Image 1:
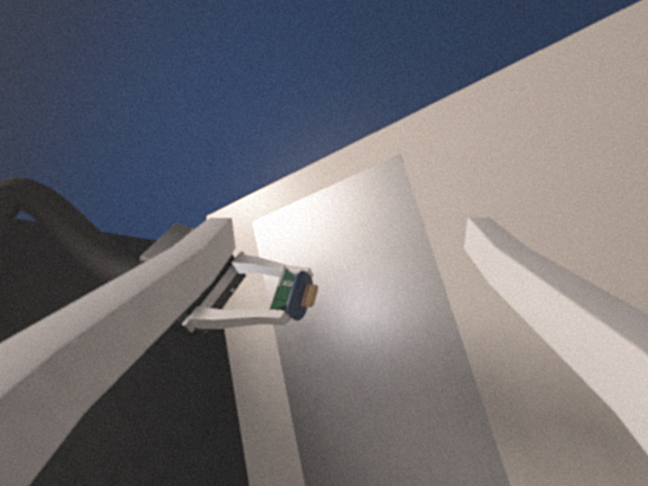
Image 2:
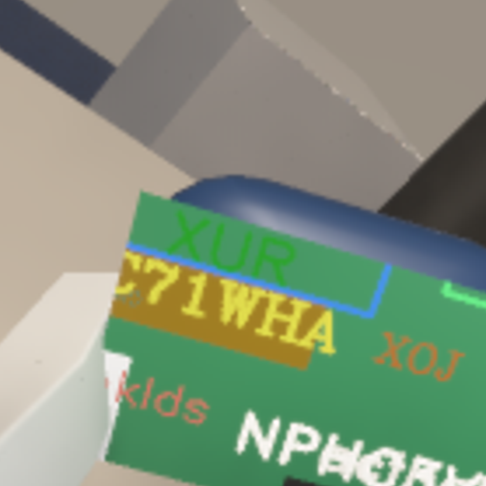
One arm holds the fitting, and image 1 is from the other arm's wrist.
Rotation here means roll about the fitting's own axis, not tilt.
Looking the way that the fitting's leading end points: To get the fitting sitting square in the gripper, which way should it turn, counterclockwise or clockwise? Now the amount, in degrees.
counterclockwise, 18 degrees
